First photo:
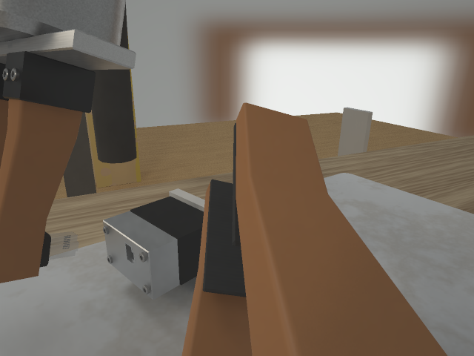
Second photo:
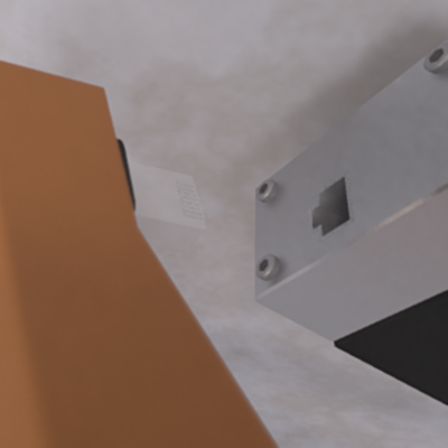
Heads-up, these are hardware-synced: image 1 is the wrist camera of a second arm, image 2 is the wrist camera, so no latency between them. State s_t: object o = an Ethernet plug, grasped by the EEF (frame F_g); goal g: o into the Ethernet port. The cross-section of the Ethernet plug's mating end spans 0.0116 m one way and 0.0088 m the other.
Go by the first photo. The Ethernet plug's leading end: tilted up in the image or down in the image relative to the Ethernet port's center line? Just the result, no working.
down
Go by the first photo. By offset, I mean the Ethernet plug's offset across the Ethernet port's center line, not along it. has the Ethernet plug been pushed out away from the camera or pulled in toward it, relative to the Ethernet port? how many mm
pulled in toward the camera, 11.7 mm
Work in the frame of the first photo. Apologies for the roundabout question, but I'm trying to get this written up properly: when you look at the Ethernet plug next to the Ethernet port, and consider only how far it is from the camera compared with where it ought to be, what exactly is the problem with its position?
It's too close to the camera
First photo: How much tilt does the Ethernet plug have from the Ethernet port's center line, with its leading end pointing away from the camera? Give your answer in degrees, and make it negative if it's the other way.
+12.0
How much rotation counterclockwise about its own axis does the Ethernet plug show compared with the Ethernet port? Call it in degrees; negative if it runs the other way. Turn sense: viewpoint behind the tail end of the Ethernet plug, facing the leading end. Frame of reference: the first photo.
+3.0
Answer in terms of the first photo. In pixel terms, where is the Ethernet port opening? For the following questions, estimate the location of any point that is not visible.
(129, 253)
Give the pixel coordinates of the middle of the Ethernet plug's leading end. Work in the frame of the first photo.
(73, 243)
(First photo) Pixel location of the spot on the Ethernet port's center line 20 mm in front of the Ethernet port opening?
(98, 266)
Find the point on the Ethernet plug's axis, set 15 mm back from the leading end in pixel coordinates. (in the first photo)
(44, 247)
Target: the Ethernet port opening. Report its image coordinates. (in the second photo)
(333, 206)
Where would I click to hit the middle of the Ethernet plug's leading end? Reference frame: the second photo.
(190, 213)
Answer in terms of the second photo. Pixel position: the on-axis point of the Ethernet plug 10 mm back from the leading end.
(138, 202)
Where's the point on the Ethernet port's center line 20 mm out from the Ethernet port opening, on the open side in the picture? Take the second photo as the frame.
(249, 160)
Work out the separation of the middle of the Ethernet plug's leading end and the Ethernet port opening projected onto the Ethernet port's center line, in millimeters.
31.5 mm
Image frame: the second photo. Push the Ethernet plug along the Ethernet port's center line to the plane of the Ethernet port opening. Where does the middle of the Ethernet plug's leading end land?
(340, 293)
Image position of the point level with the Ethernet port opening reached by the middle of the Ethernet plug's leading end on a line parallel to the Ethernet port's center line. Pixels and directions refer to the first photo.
(126, 224)
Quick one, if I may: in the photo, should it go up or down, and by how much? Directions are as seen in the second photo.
Up, 13.8 mm
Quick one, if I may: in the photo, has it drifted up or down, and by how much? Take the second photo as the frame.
Down, 13.8 mm
